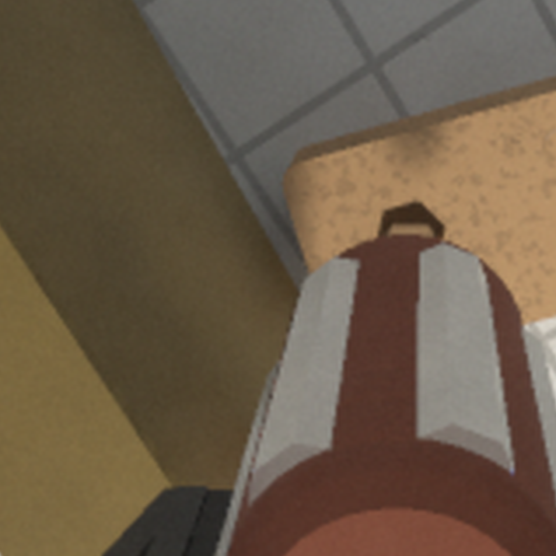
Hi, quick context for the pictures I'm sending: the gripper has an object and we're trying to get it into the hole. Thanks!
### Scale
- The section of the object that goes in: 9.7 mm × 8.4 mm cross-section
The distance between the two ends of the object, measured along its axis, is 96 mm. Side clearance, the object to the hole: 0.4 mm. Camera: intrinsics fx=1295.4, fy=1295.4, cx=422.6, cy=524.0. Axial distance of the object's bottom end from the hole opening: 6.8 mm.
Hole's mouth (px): [410, 236]
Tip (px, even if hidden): [410, 254]
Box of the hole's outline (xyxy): [375, 201, 445, 271]
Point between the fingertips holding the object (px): [402, 513]
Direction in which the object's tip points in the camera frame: [0.00, -0.46, 0.89]
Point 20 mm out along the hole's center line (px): [406, 275]
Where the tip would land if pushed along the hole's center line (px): [411, 242]

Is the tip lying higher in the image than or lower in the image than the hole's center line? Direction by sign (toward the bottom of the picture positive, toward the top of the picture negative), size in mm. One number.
0.8

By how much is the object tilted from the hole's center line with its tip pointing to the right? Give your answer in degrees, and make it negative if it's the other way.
-1

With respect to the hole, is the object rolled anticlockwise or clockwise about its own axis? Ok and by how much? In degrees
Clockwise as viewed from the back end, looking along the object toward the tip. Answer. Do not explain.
Clockwise, 15 degrees

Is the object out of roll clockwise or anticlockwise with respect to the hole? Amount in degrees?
Clockwise, 15 degrees

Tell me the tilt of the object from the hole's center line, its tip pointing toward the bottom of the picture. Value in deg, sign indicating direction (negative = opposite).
-1
